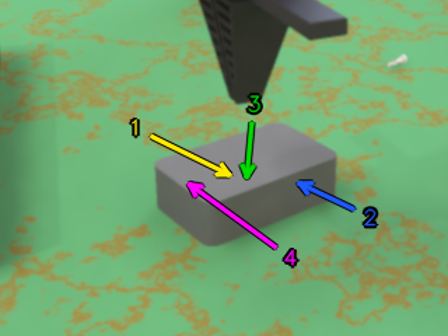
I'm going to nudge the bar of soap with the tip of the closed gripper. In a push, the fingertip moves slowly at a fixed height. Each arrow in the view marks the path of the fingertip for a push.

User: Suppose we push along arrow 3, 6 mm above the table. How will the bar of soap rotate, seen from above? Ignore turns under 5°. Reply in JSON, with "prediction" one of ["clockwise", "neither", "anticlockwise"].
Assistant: {"prediction": "clockwise"}
